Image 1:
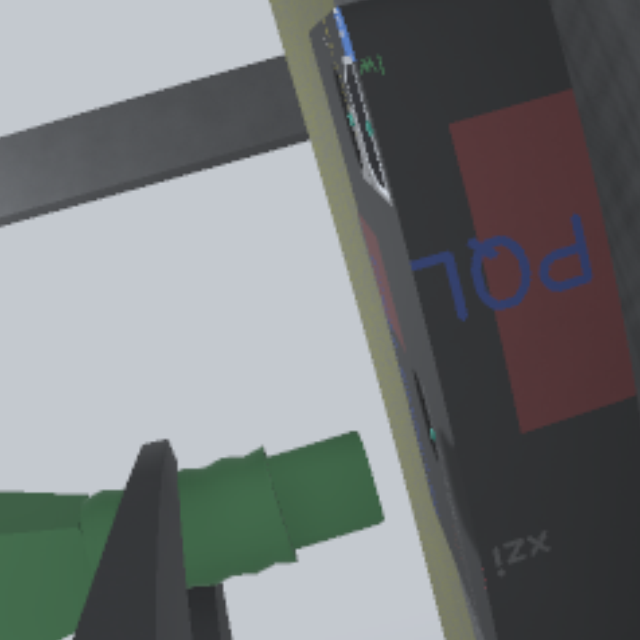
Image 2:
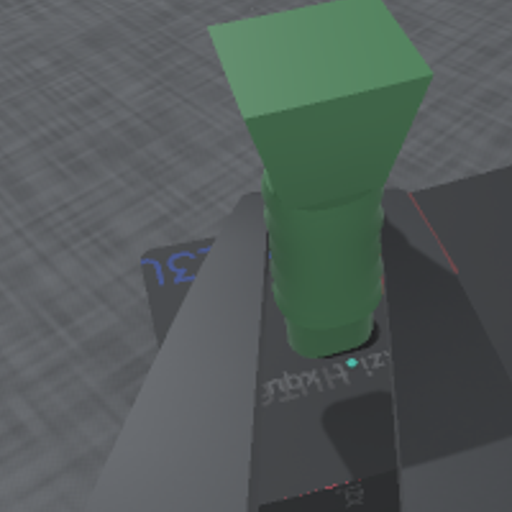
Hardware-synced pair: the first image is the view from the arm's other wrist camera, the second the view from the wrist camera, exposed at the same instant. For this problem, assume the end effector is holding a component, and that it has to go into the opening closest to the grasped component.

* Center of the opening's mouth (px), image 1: (426, 417)
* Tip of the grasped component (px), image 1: (371, 476)
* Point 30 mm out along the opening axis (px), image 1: (254, 463)
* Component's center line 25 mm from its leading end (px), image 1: (222, 520)
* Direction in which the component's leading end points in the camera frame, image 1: [0.96, -0.29, 0.00]
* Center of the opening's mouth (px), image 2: (339, 335)
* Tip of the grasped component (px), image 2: (330, 334)
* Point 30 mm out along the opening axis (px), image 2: (334, 237)
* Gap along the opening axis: 11.5 mm
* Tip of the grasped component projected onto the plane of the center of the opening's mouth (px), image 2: (332, 369)
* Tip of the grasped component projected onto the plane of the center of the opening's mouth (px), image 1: (439, 457)
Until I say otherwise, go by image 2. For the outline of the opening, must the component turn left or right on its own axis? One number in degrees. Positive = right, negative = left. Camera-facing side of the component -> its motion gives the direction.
-1
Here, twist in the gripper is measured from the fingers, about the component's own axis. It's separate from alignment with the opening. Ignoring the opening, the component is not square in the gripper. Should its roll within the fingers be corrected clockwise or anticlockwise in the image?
Clockwise
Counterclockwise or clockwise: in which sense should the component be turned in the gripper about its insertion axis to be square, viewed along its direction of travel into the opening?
Clockwise
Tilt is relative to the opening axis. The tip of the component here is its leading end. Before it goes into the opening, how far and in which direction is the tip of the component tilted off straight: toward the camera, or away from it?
4° away from the camera
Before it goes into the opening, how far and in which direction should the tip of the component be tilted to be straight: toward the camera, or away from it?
4° toward the camera
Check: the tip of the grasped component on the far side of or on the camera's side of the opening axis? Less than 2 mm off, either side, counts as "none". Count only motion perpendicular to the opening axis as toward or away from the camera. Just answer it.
Camera's side
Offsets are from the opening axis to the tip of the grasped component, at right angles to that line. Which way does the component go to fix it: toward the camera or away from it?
Away from the camera, 9.0 mm.
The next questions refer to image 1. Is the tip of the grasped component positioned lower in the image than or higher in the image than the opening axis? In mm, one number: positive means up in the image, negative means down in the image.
-7.1
